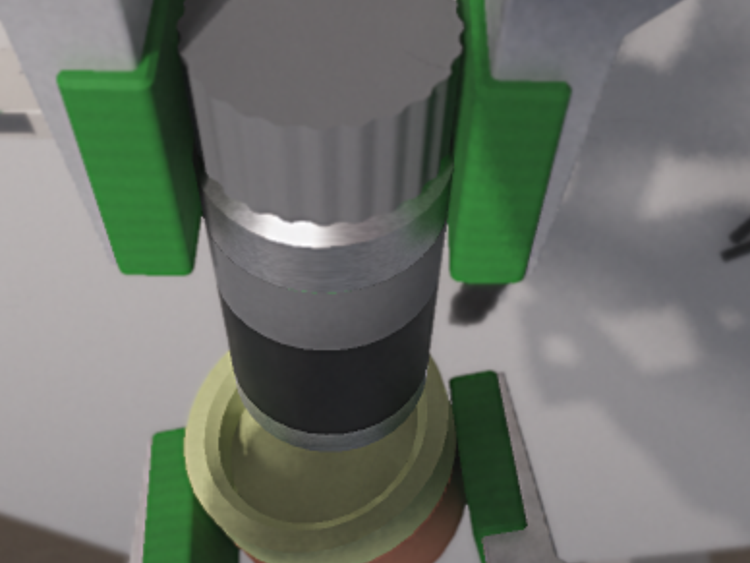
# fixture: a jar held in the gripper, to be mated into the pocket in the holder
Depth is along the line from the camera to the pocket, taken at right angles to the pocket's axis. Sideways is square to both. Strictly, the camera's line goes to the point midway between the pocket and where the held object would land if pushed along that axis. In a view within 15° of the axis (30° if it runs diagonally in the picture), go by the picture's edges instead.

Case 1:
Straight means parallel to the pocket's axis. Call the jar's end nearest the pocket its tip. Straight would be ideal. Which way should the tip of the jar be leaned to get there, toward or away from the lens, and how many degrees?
Toward the lens, 6°

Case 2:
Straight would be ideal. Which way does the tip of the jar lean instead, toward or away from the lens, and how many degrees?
Away from the lens, 6°

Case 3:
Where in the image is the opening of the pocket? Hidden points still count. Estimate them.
[313, 420]

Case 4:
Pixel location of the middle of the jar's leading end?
[331, 371]

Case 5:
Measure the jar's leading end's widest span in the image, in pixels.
159 px

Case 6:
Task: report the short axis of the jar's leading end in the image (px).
138 px

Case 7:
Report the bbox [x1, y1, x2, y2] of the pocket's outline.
[215, 331, 415, 518]

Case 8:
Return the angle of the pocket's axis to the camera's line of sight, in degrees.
31°

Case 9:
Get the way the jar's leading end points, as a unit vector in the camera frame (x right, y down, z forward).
[-0.02, 0.56, 0.83]

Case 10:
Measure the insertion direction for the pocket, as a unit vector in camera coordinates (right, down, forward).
[0.20, 0.56, 0.81]

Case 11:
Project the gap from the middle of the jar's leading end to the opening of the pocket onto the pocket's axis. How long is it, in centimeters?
1.13 cm

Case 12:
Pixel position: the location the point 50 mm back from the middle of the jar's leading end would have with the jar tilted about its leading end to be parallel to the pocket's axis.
[200, 101]

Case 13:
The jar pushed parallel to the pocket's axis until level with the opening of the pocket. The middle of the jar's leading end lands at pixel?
[350, 410]
